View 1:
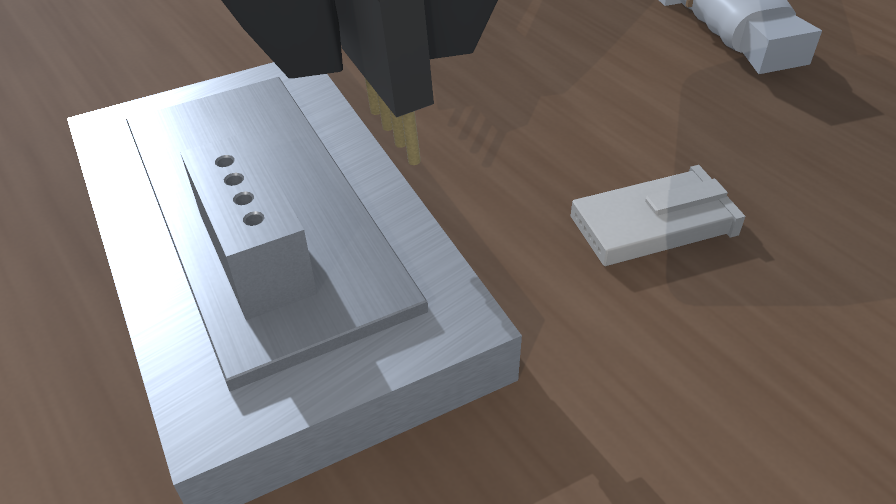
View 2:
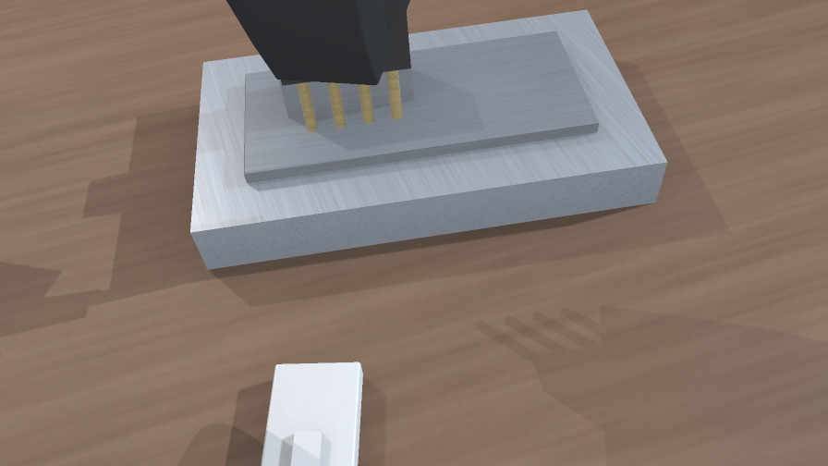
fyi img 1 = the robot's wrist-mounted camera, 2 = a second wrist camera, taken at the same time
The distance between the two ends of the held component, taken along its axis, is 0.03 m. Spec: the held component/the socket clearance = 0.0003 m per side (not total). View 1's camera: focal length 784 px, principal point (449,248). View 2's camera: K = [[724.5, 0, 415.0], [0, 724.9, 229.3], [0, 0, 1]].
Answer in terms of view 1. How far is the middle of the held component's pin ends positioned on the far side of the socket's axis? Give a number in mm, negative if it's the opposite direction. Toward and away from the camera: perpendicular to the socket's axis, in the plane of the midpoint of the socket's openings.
7
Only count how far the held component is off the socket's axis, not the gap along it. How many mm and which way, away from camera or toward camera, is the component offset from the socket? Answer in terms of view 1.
7 mm away from the camera.
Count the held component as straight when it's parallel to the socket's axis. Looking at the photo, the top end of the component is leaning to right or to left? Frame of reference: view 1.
left
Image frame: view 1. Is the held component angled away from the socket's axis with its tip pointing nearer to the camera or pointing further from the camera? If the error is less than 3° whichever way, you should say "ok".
ok
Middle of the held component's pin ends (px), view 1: (394,135)
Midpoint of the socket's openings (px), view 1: (238,188)
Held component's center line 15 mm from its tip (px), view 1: (382,56)
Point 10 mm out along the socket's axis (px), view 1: (224,135)
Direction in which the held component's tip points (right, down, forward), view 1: [0.07, 0.69, 0.72]
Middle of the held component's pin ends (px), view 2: (354,122)
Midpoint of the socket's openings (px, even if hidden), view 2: (340,37)
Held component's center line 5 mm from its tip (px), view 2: (351,99)
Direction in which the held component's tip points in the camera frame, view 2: [0.07, 0.69, 0.72]
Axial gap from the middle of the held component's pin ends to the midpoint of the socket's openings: 0 mm
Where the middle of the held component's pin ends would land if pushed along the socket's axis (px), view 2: (354,123)
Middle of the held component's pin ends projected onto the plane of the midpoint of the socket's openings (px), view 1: (394,136)
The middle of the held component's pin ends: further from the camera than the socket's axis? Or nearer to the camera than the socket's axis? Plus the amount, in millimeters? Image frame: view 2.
27 mm nearer
